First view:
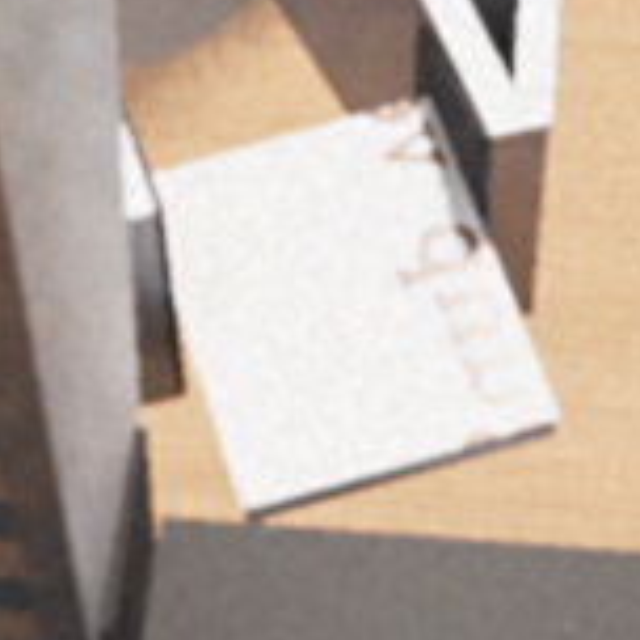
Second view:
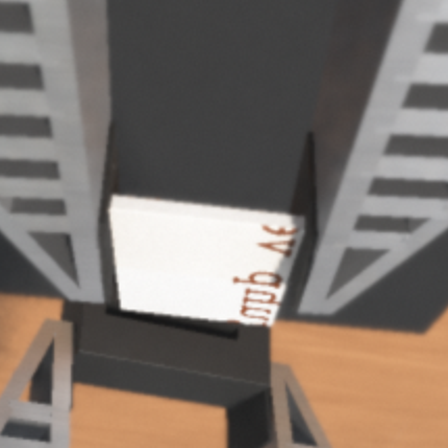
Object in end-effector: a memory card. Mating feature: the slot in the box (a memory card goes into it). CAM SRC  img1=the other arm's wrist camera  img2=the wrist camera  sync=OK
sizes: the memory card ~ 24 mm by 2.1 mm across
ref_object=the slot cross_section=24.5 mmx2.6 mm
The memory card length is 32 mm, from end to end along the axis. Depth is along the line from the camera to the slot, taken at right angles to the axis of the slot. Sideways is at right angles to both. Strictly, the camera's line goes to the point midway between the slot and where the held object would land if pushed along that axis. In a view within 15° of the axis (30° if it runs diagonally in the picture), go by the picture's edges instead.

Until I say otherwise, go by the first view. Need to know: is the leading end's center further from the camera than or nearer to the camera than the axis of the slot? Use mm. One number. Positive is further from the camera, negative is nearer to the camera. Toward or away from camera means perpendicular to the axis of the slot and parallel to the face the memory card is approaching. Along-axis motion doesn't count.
-2
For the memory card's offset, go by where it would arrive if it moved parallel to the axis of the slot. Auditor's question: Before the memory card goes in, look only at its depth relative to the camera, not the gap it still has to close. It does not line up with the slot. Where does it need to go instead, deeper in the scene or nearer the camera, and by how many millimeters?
Deeper in the scene, 2 mm
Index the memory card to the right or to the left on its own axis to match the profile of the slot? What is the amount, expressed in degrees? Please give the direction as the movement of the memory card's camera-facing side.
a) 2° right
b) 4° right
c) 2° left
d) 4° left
b
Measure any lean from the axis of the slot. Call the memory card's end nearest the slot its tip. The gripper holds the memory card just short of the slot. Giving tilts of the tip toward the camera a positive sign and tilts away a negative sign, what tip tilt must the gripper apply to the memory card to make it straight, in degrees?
+2°
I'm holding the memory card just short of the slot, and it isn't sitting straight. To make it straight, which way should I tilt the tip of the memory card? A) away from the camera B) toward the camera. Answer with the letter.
B
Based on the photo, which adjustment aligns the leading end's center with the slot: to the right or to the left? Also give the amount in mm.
0 mm
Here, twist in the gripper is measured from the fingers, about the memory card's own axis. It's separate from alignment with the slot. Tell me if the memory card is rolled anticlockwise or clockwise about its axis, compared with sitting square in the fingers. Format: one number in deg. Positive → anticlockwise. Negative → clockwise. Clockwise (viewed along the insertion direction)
-4
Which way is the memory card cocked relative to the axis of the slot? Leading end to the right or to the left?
right
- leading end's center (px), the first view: (402, 473)
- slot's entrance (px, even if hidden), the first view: (390, 604)
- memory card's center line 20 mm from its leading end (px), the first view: (325, 263)
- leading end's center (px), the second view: (196, 311)
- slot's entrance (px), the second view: (173, 320)
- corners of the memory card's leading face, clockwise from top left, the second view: (123, 297), (272, 314), (270, 326), (121, 309)
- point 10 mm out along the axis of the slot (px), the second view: (197, 298)
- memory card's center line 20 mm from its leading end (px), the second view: (202, 256)
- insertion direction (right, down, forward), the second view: [-0.37, 0.28, 0.89]
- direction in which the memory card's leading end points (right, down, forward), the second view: [-0.01, 0.28, 0.96]
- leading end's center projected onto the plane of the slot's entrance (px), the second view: (173, 332)
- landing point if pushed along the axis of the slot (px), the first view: (393, 586)
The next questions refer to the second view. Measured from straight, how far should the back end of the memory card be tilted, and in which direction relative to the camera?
15°, away from the camera
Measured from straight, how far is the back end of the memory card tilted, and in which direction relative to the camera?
15°, toward the camera
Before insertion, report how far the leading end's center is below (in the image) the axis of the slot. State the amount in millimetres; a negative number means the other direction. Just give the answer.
1
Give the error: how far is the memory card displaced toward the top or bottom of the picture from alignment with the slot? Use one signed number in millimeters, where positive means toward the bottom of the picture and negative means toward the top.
+1 mm
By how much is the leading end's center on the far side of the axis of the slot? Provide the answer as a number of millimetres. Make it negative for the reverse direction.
-2
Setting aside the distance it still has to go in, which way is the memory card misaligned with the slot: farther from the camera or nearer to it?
Nearer
